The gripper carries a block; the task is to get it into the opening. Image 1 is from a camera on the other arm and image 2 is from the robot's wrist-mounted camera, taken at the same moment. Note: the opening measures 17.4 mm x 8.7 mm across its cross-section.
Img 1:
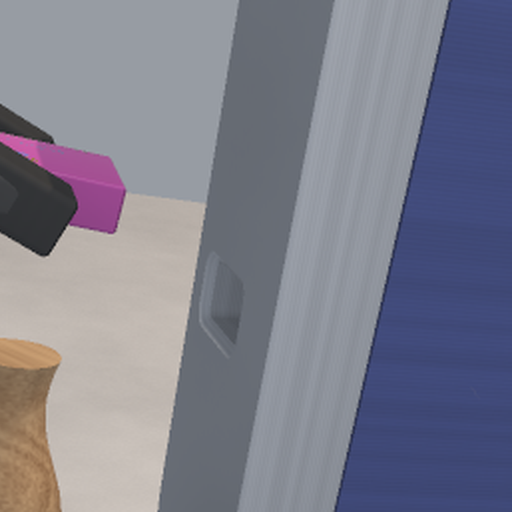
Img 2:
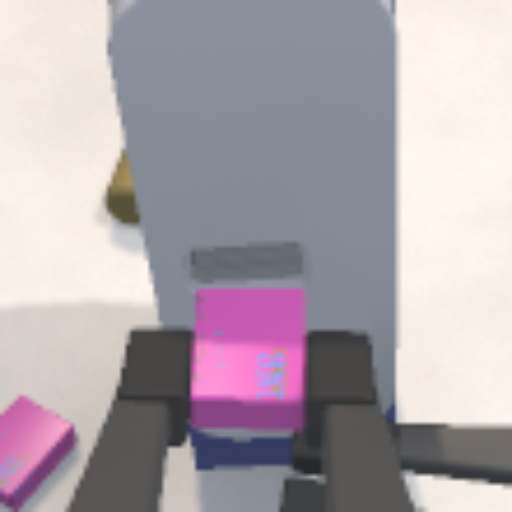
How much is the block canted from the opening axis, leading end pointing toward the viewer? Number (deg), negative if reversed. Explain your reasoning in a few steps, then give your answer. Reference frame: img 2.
If it were straight, the block would be seen about 51° from end-on
It's seen about 45° from end-on
Its tail end leans 51 - 45 = 6° toward the viewer, so its leading end points away from the viewer
So: -6
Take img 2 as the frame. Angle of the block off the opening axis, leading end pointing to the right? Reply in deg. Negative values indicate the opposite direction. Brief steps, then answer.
Leading end at x=250, y=302
20 mm back along its center line: x=247, y=409
If it were straight, that would be at x=254, y=418
The difference has a component of 6.8 px to the left
At about 7.45 px/mm, that's 6.8 / 7.45 = 0.9 mm
Its tail end leans asin(0.9 / 20) = 3° that way, so its leading end points to the right
So: 3
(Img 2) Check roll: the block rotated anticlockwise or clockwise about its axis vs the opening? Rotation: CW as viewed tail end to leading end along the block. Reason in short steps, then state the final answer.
Across its leading end, its midline runs from x=200, y=301 to x=301, y=303
Matched to the opening, that would run from x=200, y=304 to x=301, y=300
So it's rolled about 4° clockwise
So: clockwise
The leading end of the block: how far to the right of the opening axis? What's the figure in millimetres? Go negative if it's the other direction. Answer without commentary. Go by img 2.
0.4
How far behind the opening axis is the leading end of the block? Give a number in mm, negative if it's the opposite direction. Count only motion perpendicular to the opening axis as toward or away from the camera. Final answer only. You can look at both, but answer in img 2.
-14.2
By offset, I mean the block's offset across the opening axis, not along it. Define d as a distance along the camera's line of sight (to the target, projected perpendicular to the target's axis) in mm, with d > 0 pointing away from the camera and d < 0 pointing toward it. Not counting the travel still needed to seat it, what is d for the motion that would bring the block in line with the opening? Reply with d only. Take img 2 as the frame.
14.2
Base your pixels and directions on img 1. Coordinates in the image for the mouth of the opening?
x=220, y=303
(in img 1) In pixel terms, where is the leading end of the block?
x=113, y=195
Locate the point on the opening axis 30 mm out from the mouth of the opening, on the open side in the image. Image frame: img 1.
x=16, y=287
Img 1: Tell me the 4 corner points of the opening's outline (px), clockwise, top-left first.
x=209, y=258, x=241, y=291, x=231, y=351, x=200, y=314
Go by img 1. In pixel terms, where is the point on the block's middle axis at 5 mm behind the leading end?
x=78, y=187
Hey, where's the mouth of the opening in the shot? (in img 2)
x=247, y=269
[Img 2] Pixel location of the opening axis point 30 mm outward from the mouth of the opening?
x=251, y=427
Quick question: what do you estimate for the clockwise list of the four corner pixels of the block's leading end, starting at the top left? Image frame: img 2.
x=199, y=287, x=301, y=289, x=300, y=317, x=200, y=315
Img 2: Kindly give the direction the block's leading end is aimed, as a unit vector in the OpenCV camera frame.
[0.01, -0.75, 0.67]
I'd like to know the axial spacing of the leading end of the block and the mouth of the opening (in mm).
18.1
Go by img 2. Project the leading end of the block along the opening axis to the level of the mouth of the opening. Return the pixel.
x=247, y=208
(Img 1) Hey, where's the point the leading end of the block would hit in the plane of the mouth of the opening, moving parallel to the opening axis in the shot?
x=239, y=207
